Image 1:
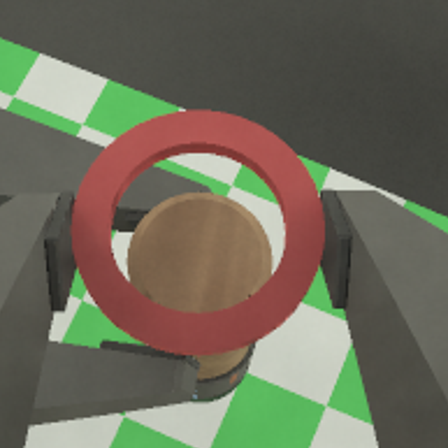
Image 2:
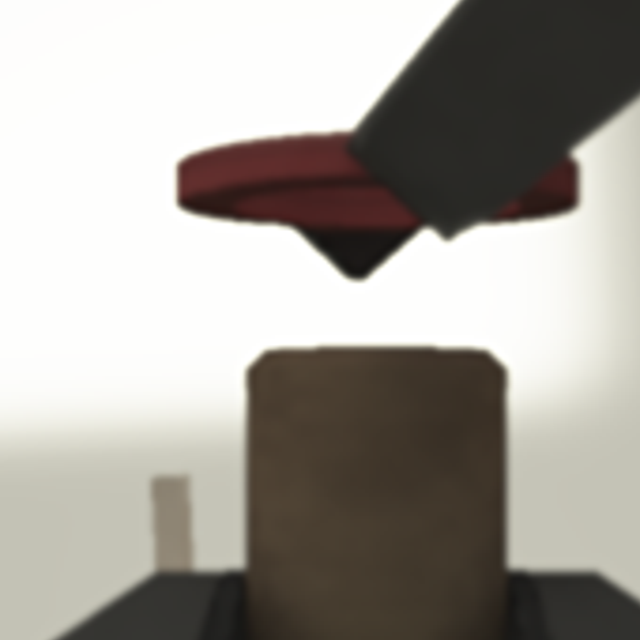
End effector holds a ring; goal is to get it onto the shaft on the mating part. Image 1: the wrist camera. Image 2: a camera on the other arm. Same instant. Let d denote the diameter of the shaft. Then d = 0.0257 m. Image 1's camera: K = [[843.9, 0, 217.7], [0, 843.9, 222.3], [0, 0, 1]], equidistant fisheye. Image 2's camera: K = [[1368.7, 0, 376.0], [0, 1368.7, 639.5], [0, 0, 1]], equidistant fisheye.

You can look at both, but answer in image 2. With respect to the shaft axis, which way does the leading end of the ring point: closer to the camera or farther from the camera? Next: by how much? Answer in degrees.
0.0°

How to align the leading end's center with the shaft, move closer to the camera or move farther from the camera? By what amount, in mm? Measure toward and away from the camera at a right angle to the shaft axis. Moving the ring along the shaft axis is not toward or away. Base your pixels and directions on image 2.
farther, 0.2 mm

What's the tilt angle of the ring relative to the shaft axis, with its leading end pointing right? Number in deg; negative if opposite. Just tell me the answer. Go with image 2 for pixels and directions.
0.0
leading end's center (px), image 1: [198, 233]
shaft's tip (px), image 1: [199, 257]
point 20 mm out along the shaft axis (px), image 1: [199, 220]
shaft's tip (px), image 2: [376, 347]
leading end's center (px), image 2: [376, 207]
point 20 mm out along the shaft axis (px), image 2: [376, 144]
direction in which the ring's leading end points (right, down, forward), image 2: [0.00, 0.98, 0.18]
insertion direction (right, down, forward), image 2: [0.00, 0.98, 0.18]
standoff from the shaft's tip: 13.6 mm
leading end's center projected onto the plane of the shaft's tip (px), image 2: [376, 346]
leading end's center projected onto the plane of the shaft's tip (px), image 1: [198, 257]
